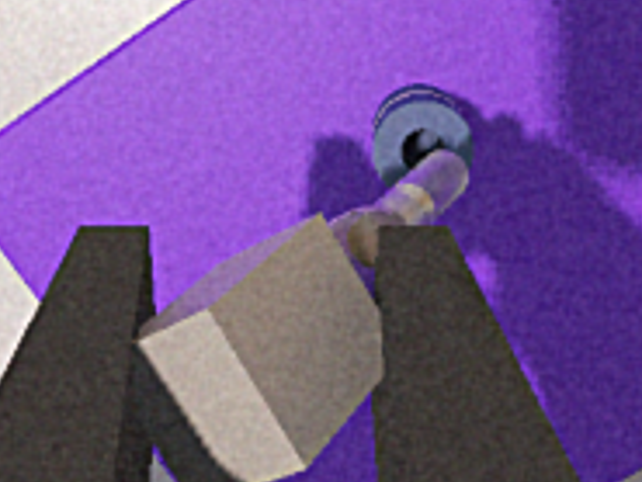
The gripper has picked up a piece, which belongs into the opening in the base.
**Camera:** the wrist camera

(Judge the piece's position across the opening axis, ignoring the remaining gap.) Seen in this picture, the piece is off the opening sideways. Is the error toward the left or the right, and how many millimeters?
Toward the right, 0.7 mm
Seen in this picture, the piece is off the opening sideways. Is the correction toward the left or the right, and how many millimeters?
Toward the left, 0.7 mm
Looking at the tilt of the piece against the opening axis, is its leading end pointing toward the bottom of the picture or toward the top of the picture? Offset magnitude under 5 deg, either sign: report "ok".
up
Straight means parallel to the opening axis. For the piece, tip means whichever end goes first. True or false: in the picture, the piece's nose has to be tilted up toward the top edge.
False
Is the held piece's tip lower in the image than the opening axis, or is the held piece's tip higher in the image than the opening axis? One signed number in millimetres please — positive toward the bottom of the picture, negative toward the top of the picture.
-3.7
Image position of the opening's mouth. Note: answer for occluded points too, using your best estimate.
(423, 151)
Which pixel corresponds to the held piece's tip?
(445, 173)
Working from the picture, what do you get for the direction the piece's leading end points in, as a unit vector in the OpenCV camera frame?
[0.46, -0.38, 0.80]
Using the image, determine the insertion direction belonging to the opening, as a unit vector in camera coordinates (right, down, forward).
[0.08, -0.25, 0.97]
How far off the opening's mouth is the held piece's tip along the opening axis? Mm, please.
Unclear from nearly end-on: about 17 to 33 mm. A look from the side would help.
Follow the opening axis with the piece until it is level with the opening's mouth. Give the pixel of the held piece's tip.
(430, 118)
